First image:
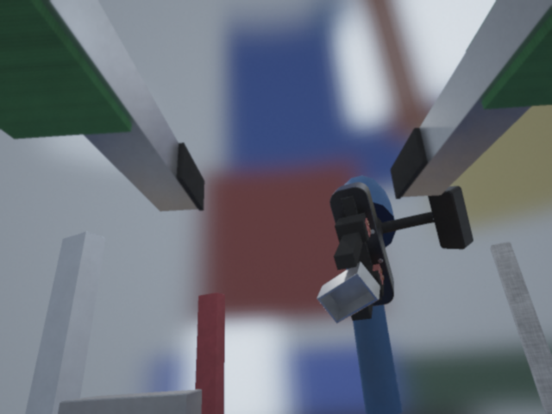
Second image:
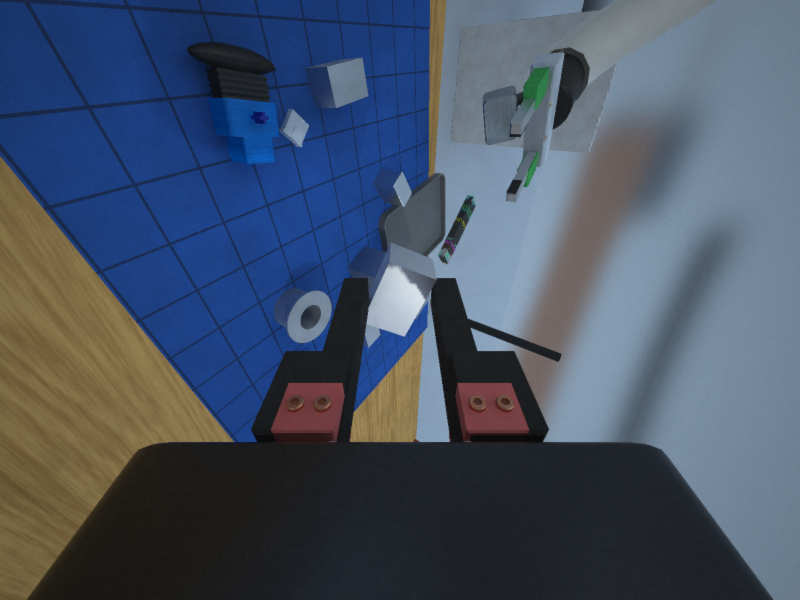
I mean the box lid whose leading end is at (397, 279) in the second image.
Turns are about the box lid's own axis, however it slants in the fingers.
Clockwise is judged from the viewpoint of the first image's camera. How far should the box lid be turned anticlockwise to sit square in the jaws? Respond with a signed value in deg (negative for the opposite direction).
-23
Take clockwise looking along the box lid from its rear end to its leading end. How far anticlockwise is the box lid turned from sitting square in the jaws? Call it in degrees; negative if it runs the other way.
-23
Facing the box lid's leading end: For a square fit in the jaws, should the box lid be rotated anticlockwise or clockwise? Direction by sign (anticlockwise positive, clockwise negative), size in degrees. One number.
-23
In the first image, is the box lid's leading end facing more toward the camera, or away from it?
toward
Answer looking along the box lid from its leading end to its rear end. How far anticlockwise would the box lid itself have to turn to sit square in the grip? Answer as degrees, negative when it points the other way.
-23
